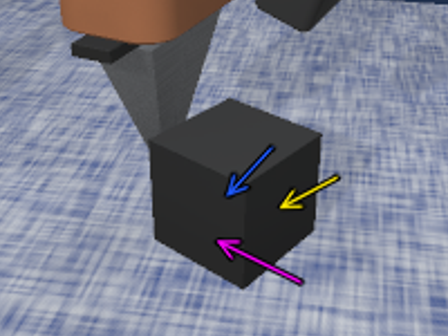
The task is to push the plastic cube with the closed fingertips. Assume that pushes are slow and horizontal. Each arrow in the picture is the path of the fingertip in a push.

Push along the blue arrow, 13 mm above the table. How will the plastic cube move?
It slides, and turns counterclockwise by about 25° (seen from above).
